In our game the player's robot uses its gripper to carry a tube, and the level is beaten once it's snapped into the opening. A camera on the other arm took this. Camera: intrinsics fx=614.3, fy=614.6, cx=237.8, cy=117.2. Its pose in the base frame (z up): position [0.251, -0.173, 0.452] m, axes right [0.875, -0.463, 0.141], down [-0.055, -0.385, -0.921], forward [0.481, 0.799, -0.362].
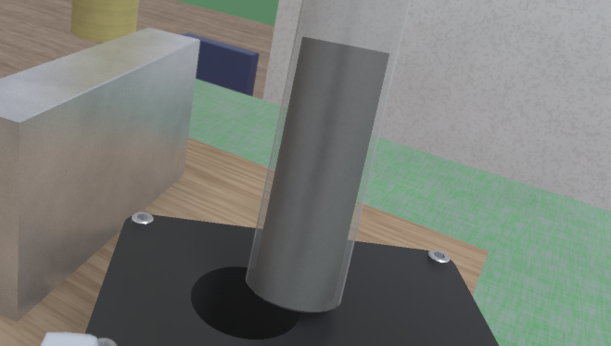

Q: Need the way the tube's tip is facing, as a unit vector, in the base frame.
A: [-0.14, -0.16, -0.98]
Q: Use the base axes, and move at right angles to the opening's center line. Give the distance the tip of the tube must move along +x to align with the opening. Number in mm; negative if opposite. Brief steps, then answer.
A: Move right ≈ -11.8 mm, along [0.79, -0.61, 0.00]
Move to the far side ≈ -2.8 mm, along [0.61, 0.79, 0.00]
x: -11.8 × 0.79 + -2.8 × 0.61 = -11.0 mm
Answer: -11.0
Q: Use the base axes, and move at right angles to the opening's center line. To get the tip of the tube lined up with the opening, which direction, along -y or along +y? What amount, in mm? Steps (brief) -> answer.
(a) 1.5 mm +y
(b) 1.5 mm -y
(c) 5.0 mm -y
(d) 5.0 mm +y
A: Move right ≈ -11.8 mm, along [0.79, -0.61, 0.00]
Move to the far side ≈ -2.8 mm, along [0.61, 0.79, 0.00]
y: -11.8 × -0.61 + -2.8 × 0.79 = 5.0 mm
Answer: d
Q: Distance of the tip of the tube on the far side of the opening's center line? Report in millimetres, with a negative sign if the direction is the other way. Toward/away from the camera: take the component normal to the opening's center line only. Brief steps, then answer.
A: Tip at (292, 291), opening at (246, 300)
Gap along the axis ≈ 4.1 mm
Pushed straight in, it lands at (289, 303)
Its miss has a component of 6.6 px to the far side
Scale that way ≈ 2.31 px/mm
Offset = 6.6 / 2.31 = 2.9 mm
Answer: 2.9
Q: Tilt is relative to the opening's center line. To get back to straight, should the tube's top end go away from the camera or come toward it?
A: Toward
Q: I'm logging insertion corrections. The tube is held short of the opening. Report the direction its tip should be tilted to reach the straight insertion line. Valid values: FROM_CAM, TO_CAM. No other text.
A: FROM_CAM
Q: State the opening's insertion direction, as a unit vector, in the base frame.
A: [0.00, 0.00, -1.00]
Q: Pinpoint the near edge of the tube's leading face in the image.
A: (290, 310)
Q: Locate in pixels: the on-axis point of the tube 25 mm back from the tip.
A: (311, 203)
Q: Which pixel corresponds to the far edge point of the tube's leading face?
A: (294, 274)
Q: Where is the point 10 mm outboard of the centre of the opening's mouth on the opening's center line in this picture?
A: (251, 269)
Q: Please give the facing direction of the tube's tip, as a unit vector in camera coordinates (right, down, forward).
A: [-0.19, 0.97, 0.15]
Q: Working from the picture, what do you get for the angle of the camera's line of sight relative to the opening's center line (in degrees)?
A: 53
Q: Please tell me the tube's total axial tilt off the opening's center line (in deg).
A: 13
